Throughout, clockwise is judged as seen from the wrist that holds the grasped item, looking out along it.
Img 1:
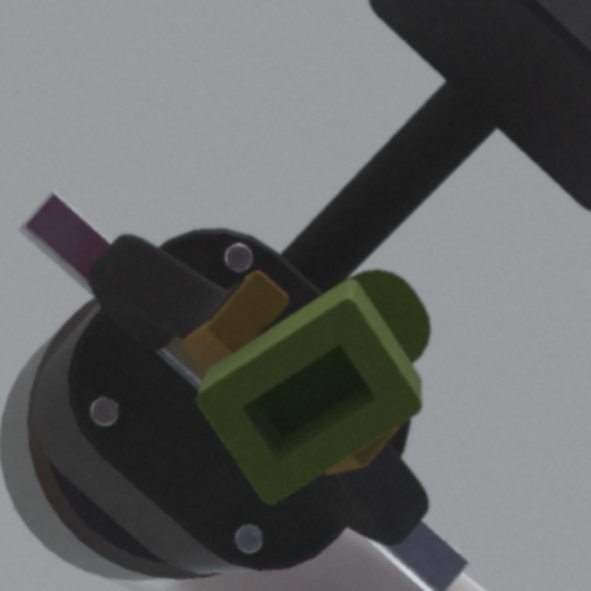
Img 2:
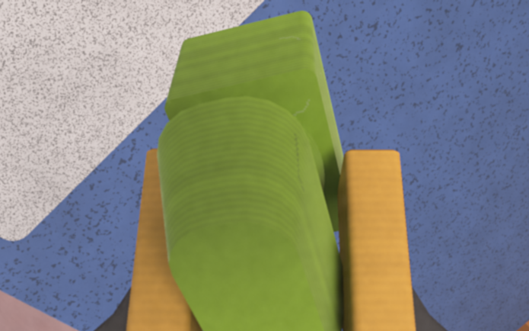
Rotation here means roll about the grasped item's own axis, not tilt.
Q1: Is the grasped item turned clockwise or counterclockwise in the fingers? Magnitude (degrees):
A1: Counterclockwise, 15°

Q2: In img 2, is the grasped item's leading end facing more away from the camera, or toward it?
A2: Away

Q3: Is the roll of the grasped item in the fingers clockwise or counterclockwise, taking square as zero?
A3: Counterclockwise
